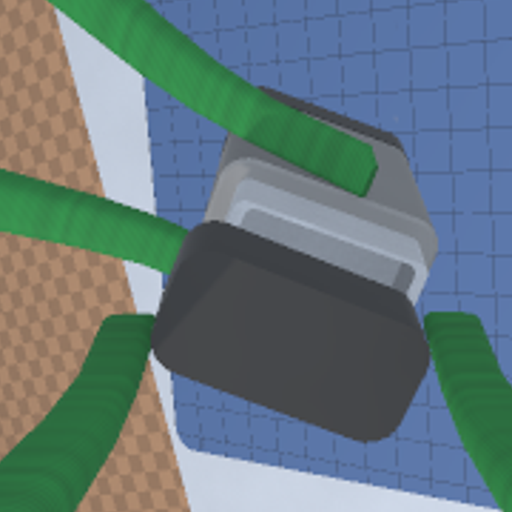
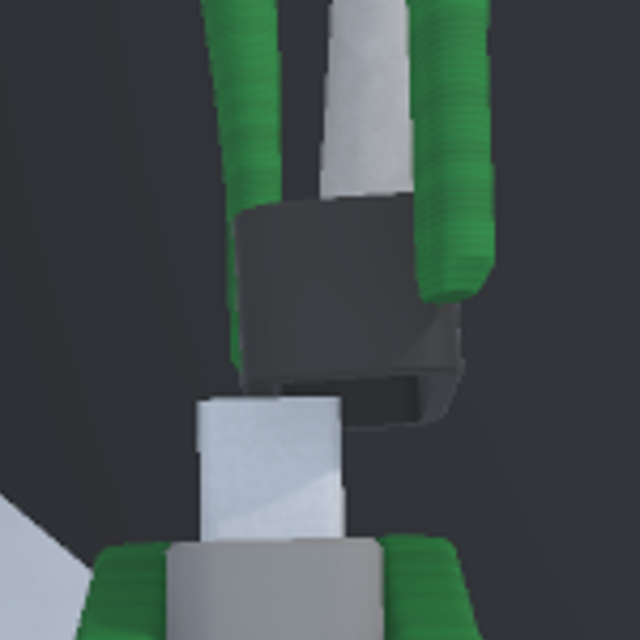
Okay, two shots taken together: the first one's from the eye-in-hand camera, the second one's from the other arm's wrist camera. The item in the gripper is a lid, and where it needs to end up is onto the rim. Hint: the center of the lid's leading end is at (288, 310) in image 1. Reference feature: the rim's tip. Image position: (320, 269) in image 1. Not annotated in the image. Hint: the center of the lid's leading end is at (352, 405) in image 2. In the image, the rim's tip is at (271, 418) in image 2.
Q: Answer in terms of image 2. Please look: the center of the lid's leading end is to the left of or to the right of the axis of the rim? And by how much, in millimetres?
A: right, 7 mm

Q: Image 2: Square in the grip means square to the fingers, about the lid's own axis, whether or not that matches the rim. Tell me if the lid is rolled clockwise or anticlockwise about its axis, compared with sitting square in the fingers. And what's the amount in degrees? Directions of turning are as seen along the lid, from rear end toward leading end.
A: clockwise, 23.3°

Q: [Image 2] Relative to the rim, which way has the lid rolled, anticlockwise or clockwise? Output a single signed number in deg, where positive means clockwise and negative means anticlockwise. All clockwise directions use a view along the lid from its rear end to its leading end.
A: +2.1

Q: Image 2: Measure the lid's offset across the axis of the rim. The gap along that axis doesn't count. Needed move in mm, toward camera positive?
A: -2 mm

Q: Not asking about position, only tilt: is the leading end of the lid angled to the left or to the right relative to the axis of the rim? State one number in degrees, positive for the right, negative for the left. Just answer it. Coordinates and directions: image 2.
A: +1.8

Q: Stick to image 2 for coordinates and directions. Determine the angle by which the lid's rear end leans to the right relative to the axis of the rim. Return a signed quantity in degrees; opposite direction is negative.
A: -1.8

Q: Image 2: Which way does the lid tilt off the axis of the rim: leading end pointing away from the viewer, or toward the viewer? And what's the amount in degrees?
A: toward, 1.0°
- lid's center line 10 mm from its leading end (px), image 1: (290, 339)
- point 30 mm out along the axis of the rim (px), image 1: (326, 366)
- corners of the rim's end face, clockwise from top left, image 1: (237, 197), (431, 267), (400, 338), (209, 270)
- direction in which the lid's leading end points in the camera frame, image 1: [0.00, -0.33, 0.94]
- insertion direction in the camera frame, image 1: [0.03, -0.35, 0.94]
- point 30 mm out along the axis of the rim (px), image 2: (261, 73)
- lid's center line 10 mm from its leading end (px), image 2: (344, 288)
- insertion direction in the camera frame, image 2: [0.03, 1.00, -0.08]
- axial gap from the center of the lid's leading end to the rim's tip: 1 mm
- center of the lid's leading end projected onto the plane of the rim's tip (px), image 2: (352, 413)
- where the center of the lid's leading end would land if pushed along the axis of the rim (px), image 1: (288, 309)
